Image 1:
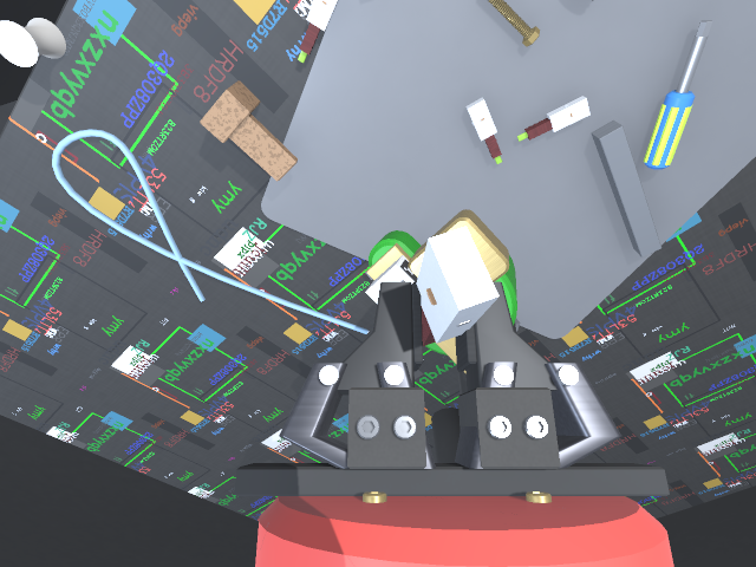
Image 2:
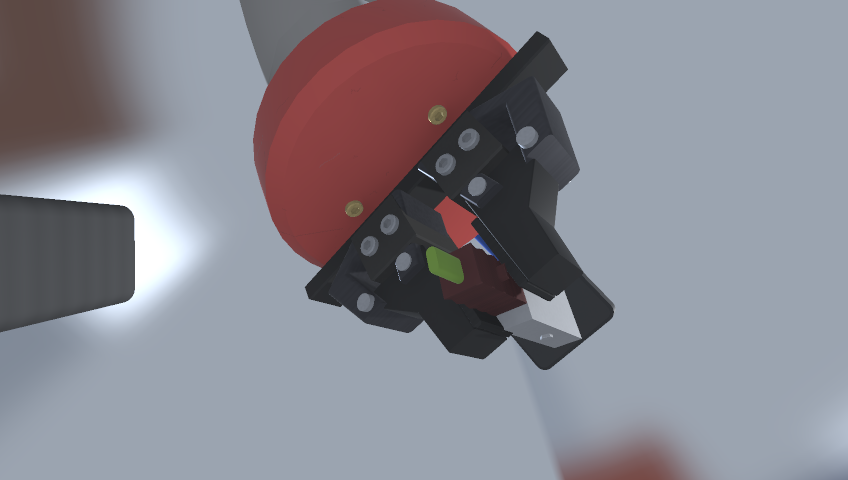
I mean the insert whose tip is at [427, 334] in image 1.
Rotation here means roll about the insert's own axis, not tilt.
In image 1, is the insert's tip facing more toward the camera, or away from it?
Away
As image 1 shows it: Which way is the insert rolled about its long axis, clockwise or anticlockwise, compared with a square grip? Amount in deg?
Anticlockwise, 20°
